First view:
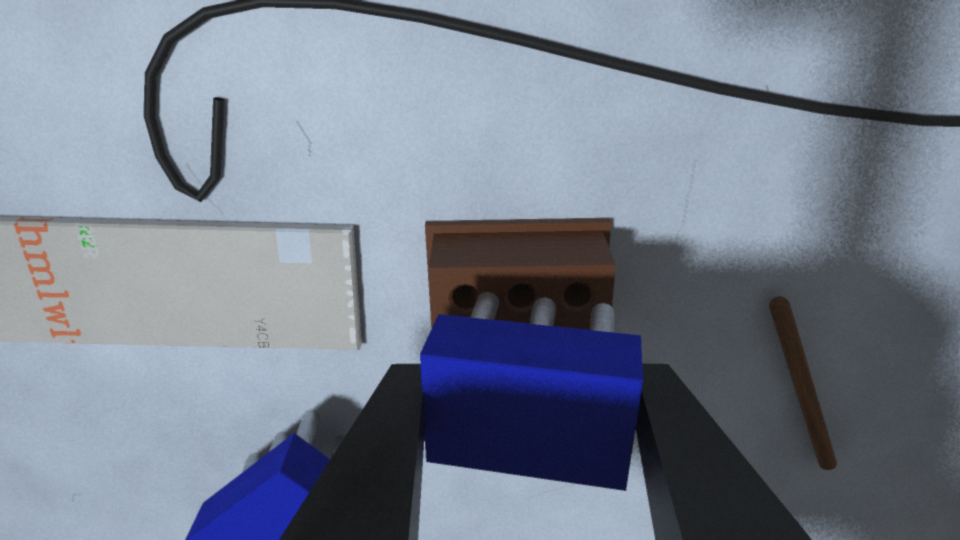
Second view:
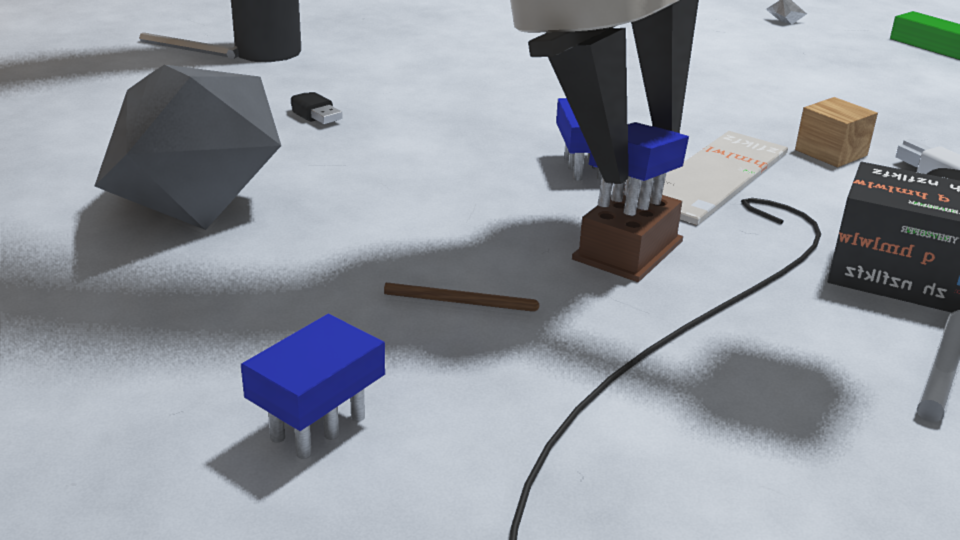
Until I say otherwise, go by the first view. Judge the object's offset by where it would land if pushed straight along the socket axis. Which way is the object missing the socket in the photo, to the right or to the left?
It's missing it to the right.

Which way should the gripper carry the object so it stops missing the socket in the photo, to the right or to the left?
It should carry it to the left.

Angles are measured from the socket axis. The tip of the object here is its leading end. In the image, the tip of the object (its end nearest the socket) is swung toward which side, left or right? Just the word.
right

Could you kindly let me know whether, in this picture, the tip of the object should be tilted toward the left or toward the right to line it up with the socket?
The tip should be tilted toward the left.

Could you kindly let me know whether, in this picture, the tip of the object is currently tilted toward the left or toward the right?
The tip is tilted toward the right.
